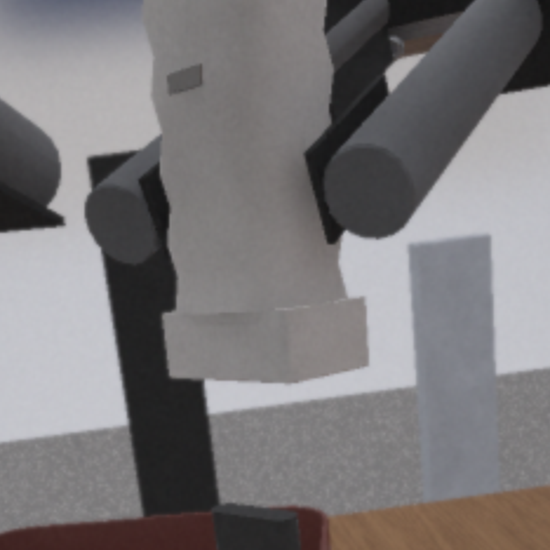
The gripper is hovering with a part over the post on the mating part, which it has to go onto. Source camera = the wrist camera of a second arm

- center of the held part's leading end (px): (266, 372)
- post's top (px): (253, 511)
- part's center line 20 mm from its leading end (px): (253, 228)
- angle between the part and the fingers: 66 degrees
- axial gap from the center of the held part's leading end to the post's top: 19.1 mm
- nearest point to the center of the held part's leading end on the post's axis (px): (237, 382)
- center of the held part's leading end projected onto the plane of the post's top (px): (279, 497)
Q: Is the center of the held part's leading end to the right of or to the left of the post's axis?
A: right
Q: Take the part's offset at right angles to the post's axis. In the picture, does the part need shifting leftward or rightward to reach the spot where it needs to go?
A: It needs shifting leftward.
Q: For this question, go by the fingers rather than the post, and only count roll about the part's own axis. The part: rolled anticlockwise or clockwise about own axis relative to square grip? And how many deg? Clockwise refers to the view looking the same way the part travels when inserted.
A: 17 degrees clockwise
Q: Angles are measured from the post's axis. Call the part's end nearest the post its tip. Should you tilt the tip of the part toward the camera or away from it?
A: away
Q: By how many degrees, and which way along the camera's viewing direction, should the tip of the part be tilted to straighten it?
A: 2° away from the camera
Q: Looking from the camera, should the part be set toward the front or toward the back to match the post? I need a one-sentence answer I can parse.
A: It should be set toward the front.
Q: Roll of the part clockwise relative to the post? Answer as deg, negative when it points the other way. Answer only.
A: 7
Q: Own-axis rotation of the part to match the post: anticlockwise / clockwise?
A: anticlockwise
